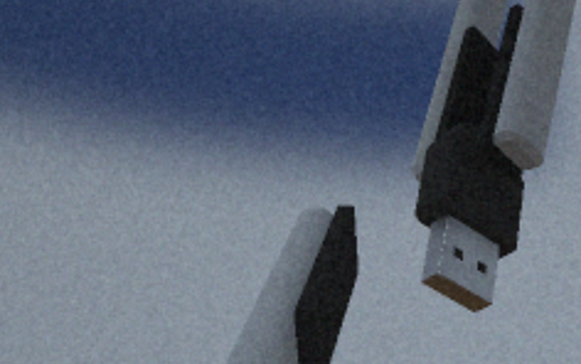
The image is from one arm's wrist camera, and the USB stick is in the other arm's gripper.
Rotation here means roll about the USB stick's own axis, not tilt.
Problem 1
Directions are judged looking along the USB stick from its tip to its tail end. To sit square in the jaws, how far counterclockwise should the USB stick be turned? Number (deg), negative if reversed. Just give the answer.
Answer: -7
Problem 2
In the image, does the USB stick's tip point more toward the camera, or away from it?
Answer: Toward
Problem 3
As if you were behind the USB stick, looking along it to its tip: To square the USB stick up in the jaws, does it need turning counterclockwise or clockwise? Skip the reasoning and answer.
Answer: Counterclockwise
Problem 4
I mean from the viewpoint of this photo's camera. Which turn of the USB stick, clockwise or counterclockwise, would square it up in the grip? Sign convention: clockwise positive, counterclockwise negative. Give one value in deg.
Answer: 7
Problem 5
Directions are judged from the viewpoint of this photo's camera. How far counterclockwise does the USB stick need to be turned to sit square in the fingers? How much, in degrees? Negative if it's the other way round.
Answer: -7
